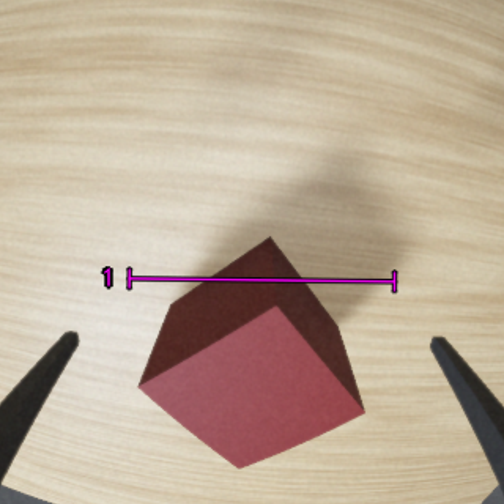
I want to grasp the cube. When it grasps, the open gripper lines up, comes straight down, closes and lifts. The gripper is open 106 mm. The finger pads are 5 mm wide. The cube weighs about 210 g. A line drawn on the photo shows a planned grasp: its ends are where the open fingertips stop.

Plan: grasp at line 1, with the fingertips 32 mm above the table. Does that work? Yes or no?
No
